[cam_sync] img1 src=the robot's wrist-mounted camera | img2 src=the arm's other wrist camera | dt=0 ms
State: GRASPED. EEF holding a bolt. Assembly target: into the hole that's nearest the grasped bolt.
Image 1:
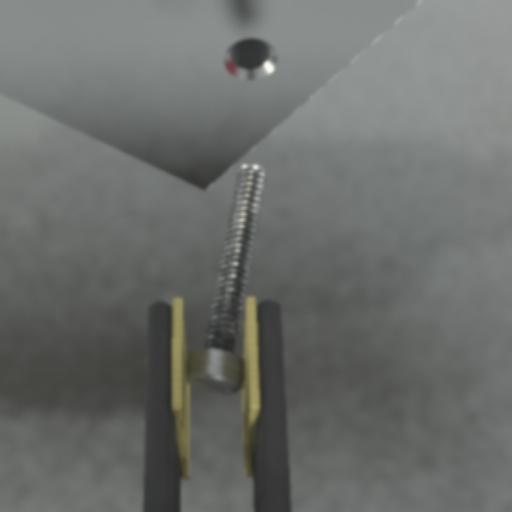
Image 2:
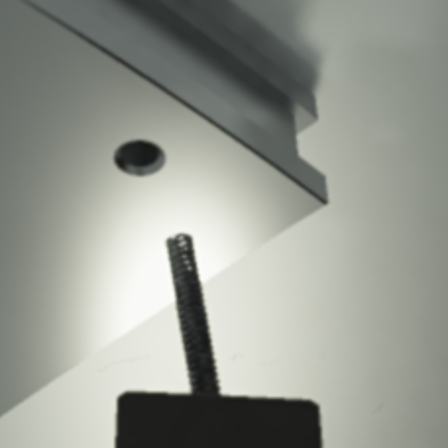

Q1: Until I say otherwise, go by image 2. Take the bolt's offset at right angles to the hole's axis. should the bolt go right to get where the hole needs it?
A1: no
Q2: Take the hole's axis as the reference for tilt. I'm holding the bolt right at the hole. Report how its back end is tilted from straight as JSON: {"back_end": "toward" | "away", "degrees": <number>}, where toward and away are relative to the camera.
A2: {"back_end": "away", "degrees": 11.6}
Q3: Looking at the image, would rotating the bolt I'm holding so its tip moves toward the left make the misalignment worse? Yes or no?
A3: Yes
